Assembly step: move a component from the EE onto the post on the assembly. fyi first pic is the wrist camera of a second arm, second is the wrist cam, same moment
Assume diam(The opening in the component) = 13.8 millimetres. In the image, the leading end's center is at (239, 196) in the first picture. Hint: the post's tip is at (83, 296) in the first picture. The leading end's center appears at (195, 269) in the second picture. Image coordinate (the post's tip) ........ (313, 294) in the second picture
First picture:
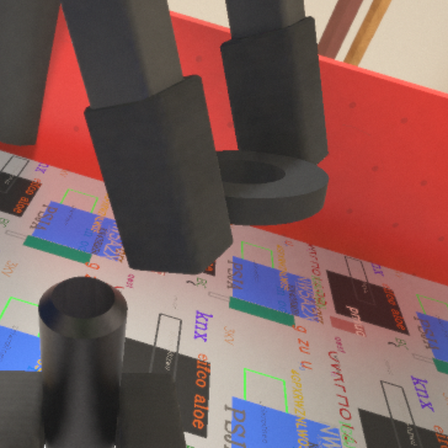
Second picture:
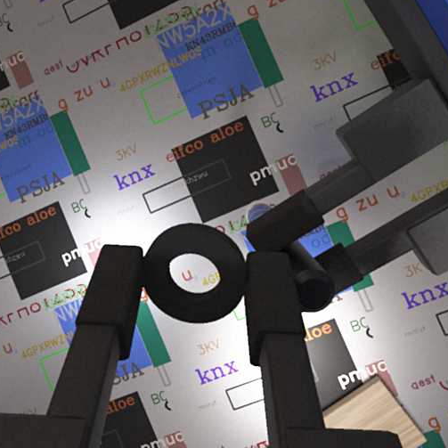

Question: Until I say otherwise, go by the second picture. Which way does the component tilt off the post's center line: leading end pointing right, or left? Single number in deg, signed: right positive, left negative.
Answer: 11
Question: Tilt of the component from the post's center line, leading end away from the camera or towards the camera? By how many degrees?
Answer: Towards, 6°
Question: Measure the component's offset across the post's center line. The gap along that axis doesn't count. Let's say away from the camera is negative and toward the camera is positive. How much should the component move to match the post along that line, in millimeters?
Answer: -19.1 mm
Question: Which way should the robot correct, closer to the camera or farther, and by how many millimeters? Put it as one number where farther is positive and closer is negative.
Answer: +19.1 mm
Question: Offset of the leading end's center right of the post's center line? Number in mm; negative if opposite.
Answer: -28.0
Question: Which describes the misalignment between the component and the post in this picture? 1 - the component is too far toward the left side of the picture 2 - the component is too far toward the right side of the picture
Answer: 1
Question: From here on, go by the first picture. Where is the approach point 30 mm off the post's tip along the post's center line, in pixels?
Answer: (88, 90)
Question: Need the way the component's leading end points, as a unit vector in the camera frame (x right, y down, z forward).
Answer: [0.01, 0.87, 0.50]
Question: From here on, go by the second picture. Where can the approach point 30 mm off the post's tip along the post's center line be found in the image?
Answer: (354, 354)
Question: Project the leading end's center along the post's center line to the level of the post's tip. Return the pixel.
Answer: (195, 264)
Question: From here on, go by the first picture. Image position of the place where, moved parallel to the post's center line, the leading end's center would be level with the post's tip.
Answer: (234, 218)
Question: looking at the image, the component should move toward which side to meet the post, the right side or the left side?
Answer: the left side
